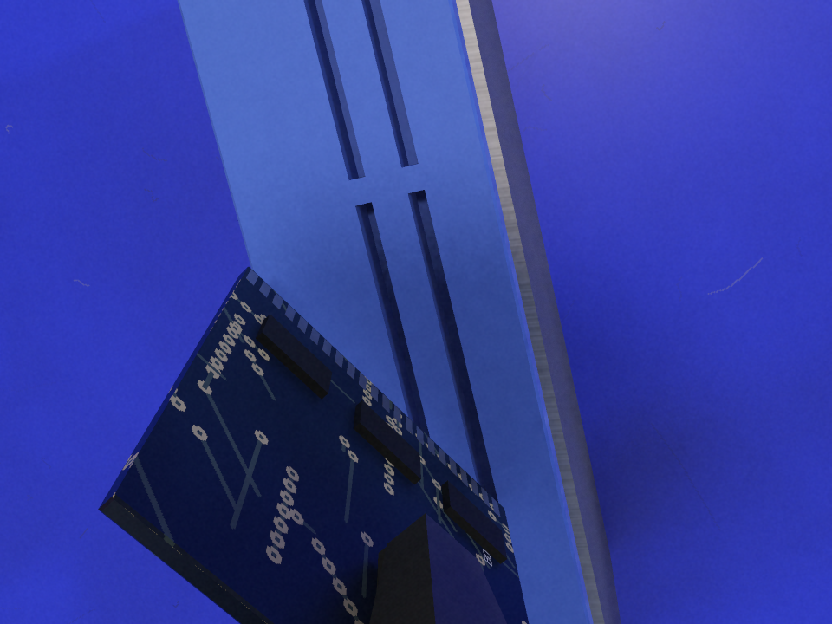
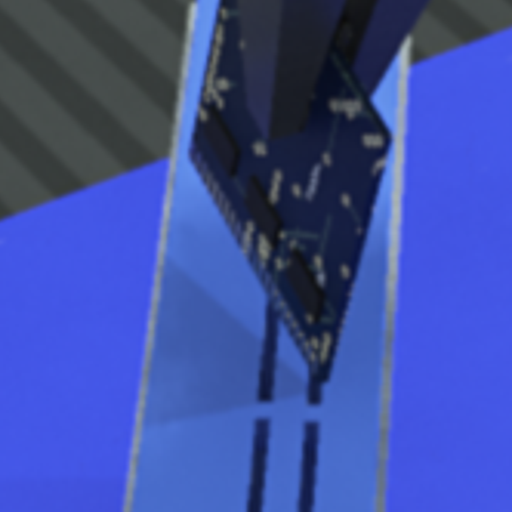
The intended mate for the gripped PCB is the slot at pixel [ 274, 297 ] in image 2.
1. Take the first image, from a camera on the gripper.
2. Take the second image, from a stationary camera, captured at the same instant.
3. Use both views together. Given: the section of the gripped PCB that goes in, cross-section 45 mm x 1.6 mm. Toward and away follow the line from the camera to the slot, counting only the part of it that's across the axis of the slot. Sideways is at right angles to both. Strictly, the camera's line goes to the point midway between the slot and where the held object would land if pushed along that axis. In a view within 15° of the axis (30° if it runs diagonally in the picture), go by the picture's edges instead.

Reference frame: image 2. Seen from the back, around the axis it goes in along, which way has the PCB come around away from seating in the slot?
Counterclockwise
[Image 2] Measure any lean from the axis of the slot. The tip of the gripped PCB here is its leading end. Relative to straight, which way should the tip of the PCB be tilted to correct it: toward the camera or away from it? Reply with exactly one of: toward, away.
toward
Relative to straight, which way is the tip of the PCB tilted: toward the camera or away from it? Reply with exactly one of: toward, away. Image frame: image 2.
away
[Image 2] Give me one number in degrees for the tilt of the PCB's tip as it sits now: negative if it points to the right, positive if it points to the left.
+7°
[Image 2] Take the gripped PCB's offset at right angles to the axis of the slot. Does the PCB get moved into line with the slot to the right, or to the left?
right
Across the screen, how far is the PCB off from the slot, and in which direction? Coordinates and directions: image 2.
2.8 mm to the left
